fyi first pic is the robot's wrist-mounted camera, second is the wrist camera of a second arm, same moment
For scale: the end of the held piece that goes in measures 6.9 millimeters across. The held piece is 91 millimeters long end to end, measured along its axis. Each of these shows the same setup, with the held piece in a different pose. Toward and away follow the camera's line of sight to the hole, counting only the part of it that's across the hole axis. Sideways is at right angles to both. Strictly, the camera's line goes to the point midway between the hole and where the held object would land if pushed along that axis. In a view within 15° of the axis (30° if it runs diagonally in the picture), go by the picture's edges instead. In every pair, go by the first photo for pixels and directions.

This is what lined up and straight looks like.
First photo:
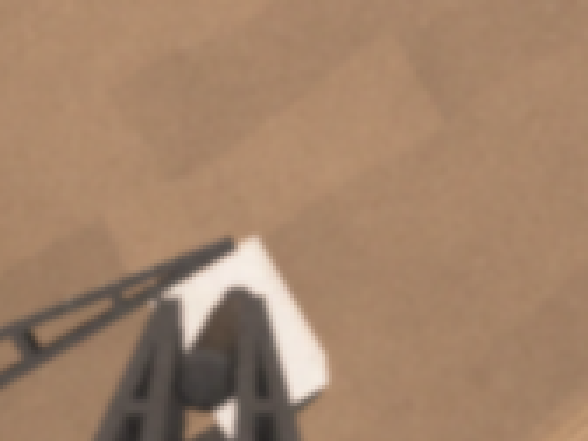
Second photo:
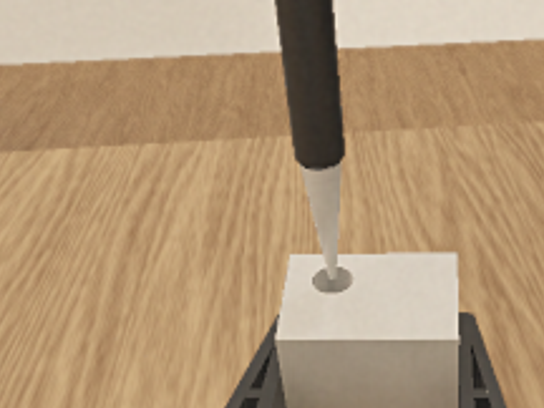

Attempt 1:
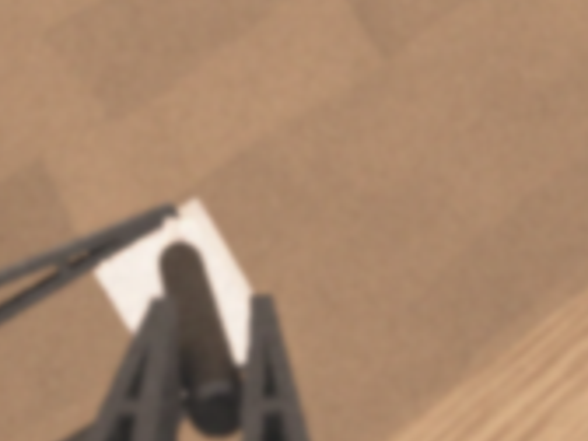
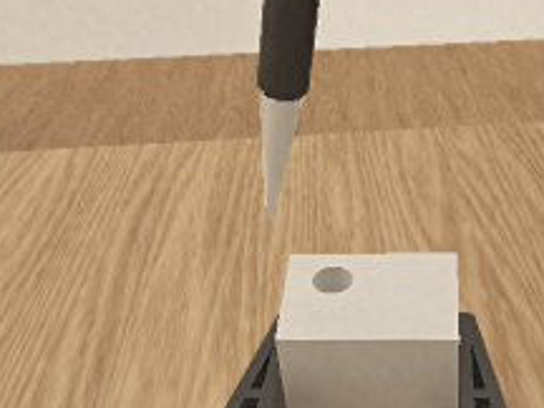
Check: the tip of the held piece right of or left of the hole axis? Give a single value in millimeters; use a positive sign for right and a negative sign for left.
-1.6
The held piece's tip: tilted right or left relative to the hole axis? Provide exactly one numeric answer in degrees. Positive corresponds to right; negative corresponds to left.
-7
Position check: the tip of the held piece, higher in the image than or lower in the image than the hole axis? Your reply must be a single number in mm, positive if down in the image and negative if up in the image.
-11.2
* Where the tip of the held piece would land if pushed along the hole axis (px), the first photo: [172, 215]
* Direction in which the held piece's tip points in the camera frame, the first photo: [-0.16, -0.33, 0.93]

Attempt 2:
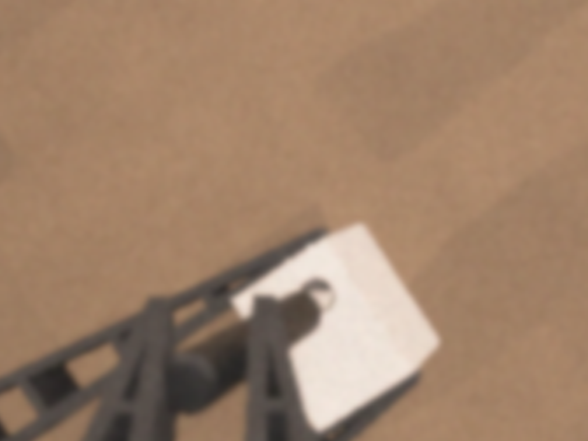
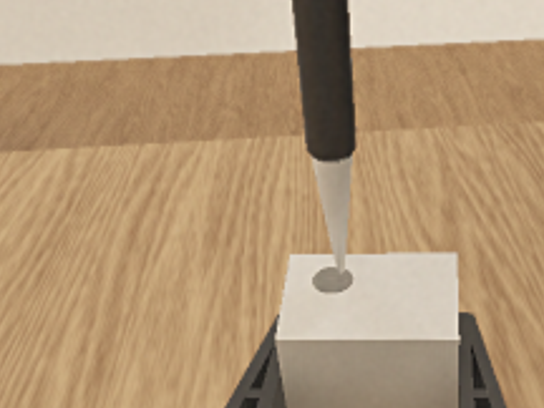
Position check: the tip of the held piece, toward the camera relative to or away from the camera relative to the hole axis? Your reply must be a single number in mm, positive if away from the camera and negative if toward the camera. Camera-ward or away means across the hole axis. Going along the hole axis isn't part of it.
-2.5
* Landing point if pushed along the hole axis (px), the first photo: [330, 294]
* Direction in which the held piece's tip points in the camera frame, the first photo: [0.23, -0.13, 0.96]

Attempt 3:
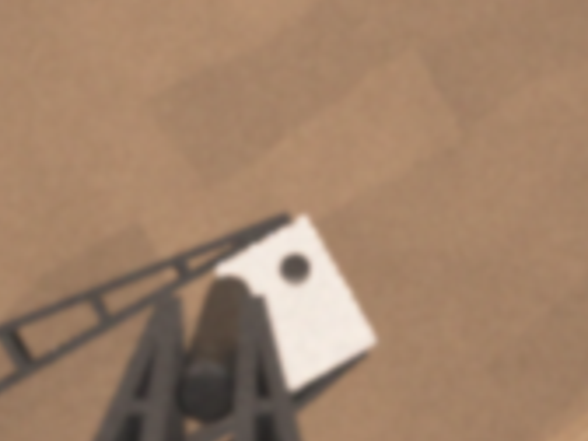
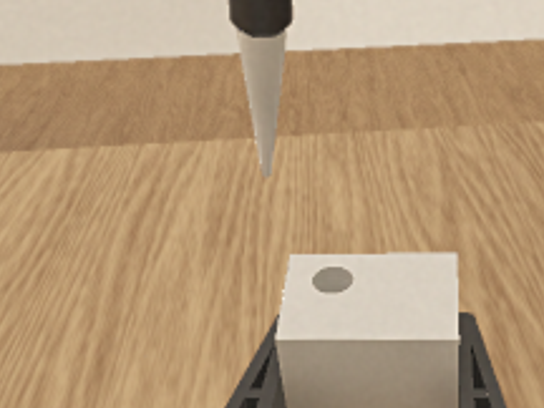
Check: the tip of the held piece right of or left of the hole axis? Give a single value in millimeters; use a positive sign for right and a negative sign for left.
-11.4
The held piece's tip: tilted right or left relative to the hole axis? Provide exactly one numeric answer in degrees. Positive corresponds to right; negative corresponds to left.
0
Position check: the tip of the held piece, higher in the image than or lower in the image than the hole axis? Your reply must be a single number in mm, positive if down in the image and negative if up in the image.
-1.5
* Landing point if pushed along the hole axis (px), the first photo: [242, 262]
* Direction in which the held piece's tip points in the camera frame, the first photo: [0.00, -0.20, 0.98]

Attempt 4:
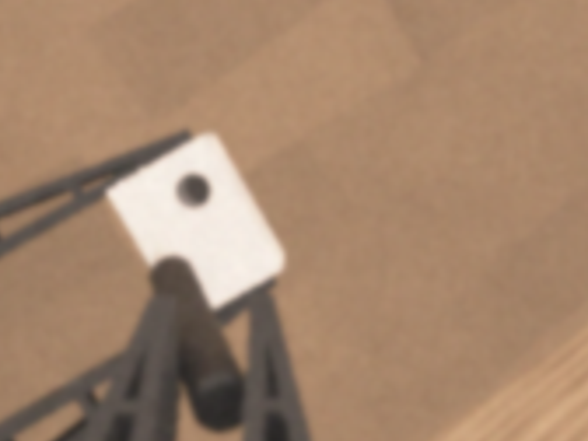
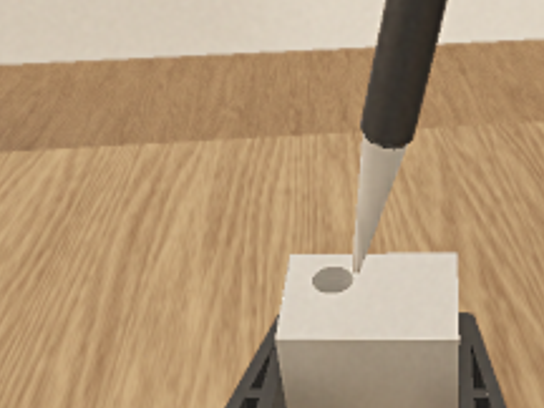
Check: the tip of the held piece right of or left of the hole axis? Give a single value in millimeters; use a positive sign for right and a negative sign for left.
-5.8
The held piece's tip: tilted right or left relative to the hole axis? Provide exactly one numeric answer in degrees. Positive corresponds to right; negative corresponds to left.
-11
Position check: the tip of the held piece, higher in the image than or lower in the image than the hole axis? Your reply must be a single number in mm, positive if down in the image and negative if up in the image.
9.5
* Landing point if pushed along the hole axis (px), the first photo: [164, 238]
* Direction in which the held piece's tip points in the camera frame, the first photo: [-0.18, -0.27, 0.94]

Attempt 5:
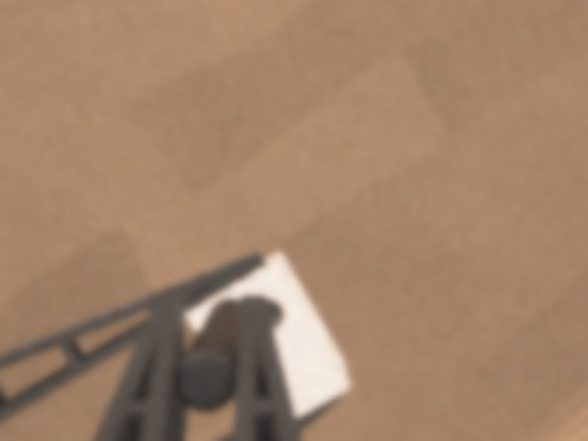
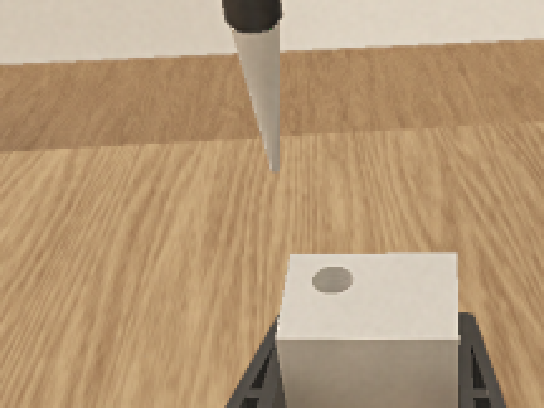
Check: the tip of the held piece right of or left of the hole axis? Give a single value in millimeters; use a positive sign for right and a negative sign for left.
-5.1
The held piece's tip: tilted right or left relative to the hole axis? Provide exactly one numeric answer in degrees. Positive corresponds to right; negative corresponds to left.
0
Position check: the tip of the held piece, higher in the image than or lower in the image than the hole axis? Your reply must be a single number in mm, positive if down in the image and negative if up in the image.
-5.2
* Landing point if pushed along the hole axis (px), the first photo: [243, 290]
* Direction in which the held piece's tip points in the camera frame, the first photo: [0.00, -0.11, 0.99]
